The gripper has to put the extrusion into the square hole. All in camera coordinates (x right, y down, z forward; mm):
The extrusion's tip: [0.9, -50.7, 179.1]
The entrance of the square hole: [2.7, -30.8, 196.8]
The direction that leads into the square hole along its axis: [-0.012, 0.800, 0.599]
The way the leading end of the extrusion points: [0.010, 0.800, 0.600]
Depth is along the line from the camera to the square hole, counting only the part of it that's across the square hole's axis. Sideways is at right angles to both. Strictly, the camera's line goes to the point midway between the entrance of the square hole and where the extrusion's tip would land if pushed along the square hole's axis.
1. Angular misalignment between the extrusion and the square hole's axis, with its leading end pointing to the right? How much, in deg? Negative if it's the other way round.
1
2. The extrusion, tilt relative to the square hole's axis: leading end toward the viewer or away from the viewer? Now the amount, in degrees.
0 deg
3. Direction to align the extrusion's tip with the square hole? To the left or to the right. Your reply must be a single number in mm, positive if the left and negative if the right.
-2.1
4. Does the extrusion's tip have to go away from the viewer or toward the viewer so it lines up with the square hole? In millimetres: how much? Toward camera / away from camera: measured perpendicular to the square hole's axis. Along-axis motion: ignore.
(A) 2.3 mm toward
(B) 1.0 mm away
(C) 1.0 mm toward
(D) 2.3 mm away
D
